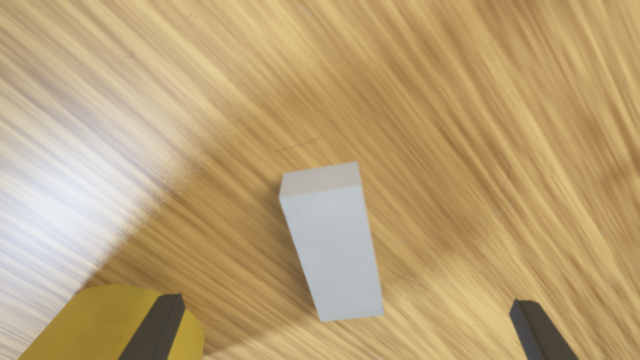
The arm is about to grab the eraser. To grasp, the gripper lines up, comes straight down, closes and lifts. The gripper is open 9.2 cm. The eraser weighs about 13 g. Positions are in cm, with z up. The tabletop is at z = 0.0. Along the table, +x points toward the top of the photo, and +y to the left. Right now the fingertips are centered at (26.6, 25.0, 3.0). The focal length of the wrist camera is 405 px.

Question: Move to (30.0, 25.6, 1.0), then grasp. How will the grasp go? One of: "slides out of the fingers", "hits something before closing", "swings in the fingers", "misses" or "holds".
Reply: misses
